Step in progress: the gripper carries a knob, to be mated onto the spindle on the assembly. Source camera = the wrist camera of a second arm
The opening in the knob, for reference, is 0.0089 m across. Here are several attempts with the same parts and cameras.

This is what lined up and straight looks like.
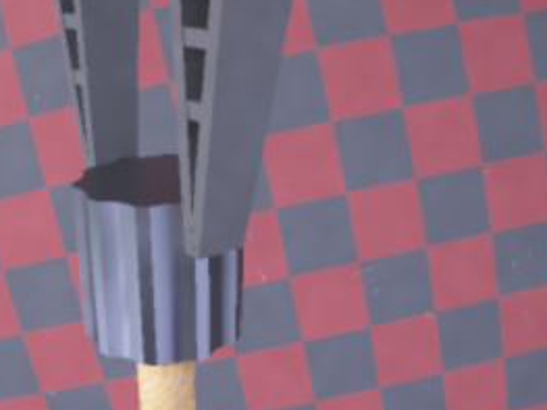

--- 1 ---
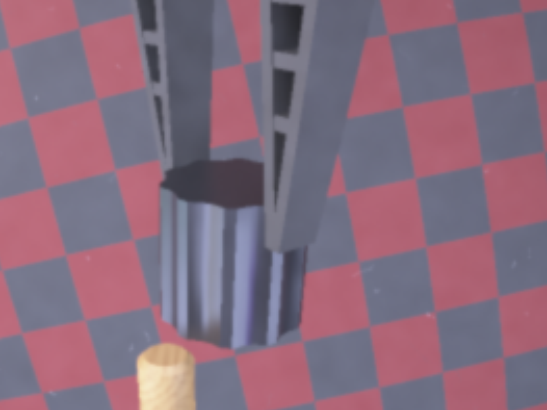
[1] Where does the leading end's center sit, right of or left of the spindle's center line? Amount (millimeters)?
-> Right, 10.4 mm
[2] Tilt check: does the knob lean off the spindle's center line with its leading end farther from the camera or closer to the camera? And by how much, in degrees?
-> Farther, 1°
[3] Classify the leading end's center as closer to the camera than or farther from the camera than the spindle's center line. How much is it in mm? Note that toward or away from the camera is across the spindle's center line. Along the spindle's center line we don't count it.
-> Farther, 11.1 mm
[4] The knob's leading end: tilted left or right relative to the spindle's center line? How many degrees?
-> Left, 1°
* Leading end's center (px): (231,311)
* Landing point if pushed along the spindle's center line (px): (231,318)
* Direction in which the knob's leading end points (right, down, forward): [-0.01, 0.90, 0.44]

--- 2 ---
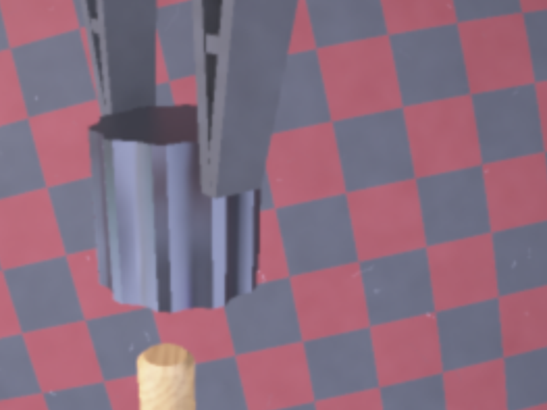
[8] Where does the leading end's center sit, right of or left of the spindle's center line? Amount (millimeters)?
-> Right, 2.5 mm
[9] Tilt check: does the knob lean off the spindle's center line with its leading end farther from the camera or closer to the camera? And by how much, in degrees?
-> 0°
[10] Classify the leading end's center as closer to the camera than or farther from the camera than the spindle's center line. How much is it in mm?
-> Farther, 1.4 mm
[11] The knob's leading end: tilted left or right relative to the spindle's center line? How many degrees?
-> 0°
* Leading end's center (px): (179,274)
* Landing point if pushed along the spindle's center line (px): (181,349)
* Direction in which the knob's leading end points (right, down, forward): [0.01, 0.90, 0.43]

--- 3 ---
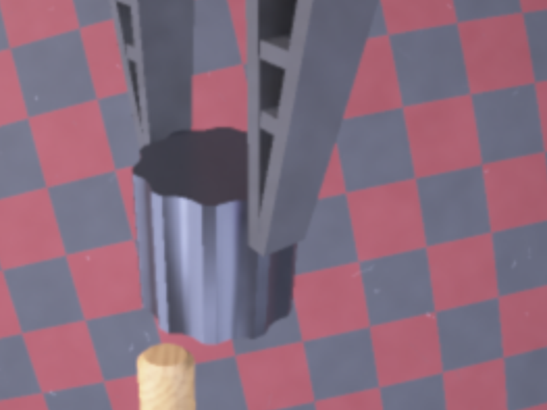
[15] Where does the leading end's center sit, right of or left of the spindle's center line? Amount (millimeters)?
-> Right, 8.1 mm
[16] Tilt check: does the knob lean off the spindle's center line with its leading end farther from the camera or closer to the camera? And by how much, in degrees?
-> Farther, 11°
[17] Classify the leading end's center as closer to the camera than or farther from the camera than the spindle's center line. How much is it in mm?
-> Farther, 5.0 mm
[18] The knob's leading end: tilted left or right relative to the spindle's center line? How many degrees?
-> 0°
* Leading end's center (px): (217,293)
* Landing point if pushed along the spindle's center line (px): (217,336)
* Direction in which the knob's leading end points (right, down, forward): [0.01, 0.81, 0.59]
